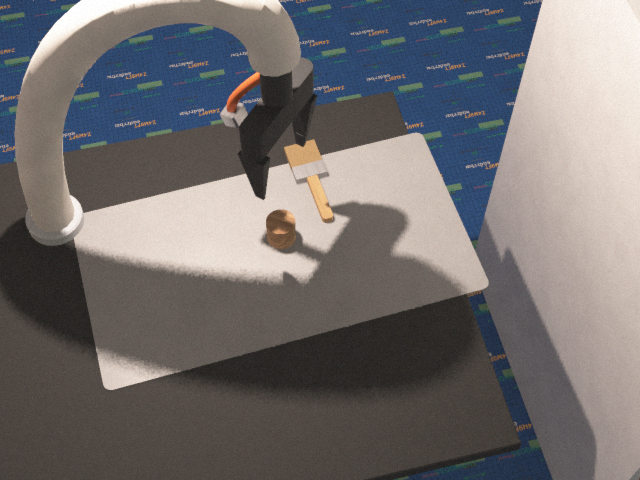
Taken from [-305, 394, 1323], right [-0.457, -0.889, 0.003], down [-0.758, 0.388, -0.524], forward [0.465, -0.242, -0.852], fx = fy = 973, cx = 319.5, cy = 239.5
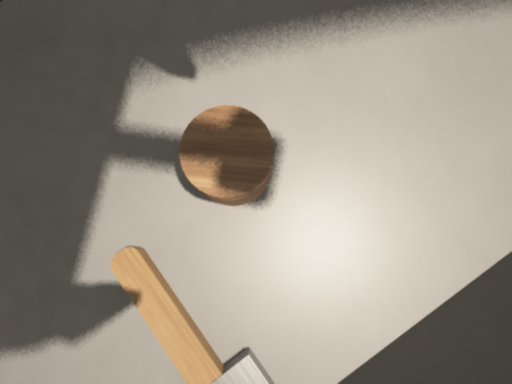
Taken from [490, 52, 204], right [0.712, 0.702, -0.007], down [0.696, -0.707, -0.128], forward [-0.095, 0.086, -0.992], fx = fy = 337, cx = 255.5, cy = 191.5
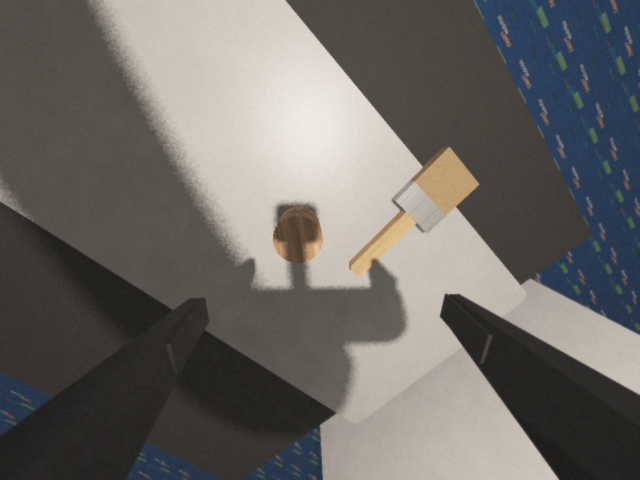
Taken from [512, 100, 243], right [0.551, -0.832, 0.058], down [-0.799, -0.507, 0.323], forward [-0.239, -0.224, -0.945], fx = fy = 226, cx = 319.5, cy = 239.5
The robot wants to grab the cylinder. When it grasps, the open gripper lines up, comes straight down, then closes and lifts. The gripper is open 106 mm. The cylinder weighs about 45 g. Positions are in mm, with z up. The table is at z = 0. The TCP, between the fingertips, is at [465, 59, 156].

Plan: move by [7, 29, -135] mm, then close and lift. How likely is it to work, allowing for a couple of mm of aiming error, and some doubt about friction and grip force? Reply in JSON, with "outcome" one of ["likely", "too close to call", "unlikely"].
{"outcome": "unlikely"}

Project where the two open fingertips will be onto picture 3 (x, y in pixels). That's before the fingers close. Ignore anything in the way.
[240, 205] and [349, 206]

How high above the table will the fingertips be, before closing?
22 mm
